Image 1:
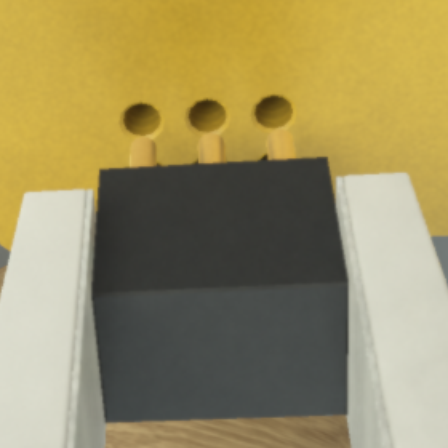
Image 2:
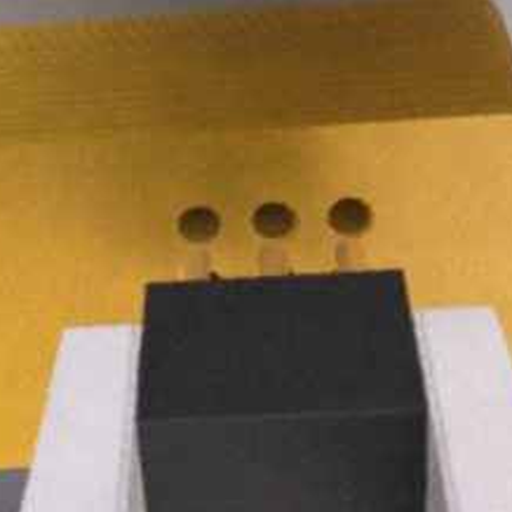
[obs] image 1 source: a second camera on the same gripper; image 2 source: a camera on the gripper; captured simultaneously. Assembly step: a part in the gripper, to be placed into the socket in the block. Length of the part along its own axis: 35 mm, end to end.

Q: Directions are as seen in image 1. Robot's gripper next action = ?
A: It's lined up and straight, so guide it straight in.
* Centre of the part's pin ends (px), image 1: [212, 173]
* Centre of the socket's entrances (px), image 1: [209, 146]
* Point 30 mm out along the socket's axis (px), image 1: [215, 291]
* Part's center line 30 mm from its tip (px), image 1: [220, 329]
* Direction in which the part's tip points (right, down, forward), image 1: [0.07, -0.56, 0.83]
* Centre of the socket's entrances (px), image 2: [274, 254]
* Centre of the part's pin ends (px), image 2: [273, 288]
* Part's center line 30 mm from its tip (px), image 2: [282, 461]
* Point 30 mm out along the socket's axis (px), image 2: [283, 416]
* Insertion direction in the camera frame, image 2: [0.07, -0.56, 0.82]
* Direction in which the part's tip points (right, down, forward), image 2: [0.07, -0.56, 0.82]
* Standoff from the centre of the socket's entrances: 6.7 mm
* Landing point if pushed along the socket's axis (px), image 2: [272, 256]
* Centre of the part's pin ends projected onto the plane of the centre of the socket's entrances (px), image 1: [211, 144]
